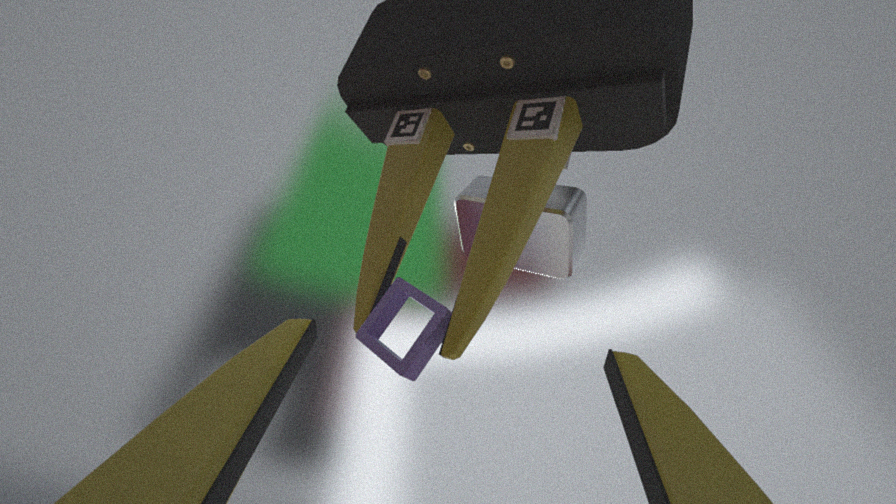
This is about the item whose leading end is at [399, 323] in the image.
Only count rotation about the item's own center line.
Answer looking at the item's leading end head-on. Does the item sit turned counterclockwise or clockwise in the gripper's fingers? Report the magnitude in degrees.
19.4° clockwise

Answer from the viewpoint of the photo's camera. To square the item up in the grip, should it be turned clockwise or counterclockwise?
counterclockwise

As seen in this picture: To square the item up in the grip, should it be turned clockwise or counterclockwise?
counterclockwise
